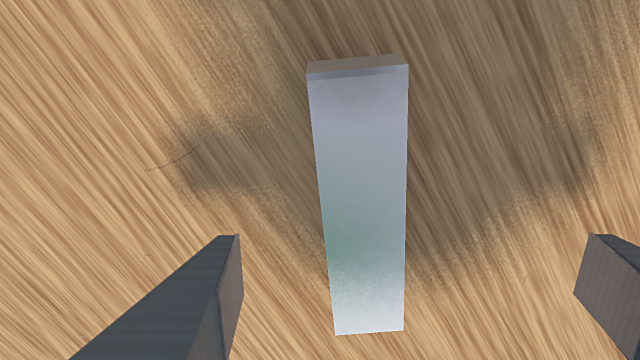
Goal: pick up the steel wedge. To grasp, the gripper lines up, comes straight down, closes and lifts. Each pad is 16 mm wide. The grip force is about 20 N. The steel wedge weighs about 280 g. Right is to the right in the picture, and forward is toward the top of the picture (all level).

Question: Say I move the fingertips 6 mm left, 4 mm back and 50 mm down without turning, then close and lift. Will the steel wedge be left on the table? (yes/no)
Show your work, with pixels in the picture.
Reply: Open fingertips: [249, 188] and [477, 188]
Their height above the table: 8 mm
Way in: clear.
The fingers overlap it by 9 mm from their tips.
Width at the pads: 27 mm
Once gripped, the pads press on it head-on.
Weight: about 280 g
Center of mass: [360, 184], 1 mm horizontally from the middle of where it's gripped
The pads can hold that.
Answer: no

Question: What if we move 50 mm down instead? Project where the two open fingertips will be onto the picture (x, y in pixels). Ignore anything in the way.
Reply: [266, 177] and [496, 176]

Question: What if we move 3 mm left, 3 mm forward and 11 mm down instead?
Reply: [236, 228] and [547, 227]
